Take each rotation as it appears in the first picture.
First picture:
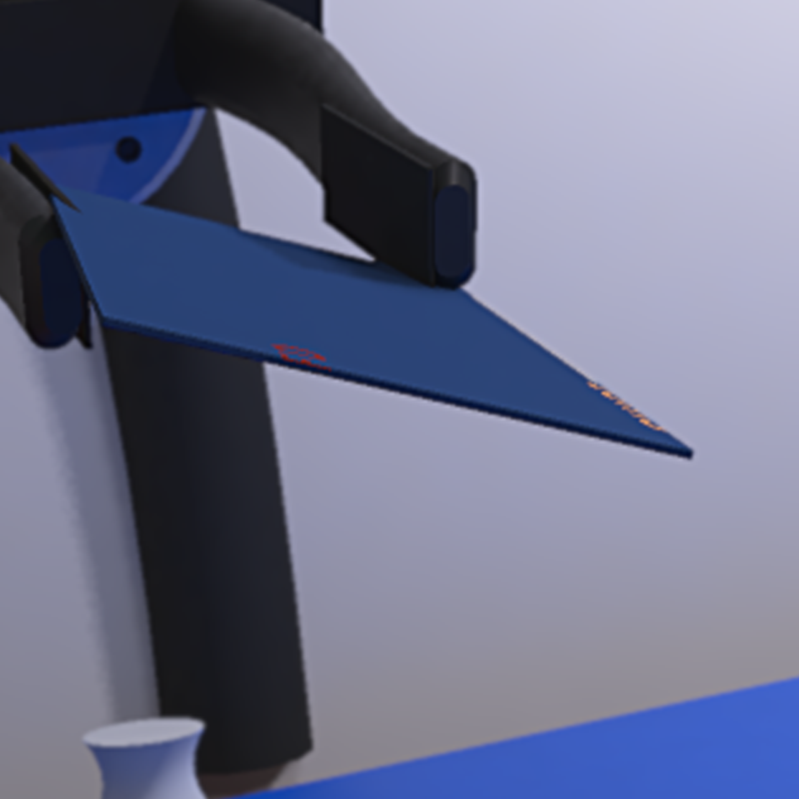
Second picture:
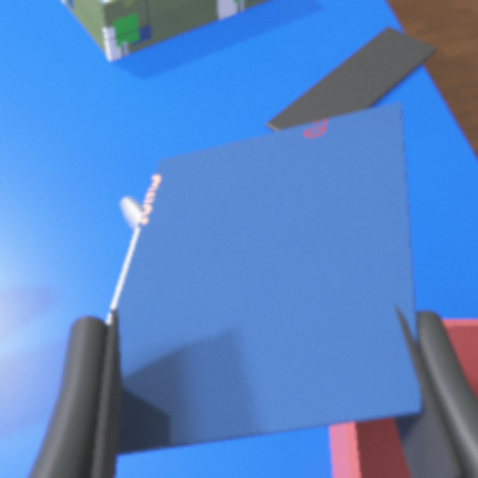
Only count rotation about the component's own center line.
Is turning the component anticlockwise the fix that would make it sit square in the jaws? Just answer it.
yes
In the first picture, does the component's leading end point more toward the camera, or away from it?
toward
